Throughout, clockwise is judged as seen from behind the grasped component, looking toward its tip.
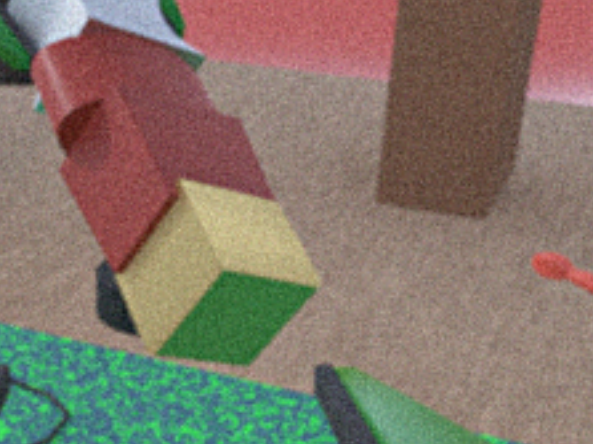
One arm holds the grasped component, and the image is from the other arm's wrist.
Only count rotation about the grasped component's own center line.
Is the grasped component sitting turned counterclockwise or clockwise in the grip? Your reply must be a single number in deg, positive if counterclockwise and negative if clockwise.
23

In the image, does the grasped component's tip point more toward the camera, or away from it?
toward
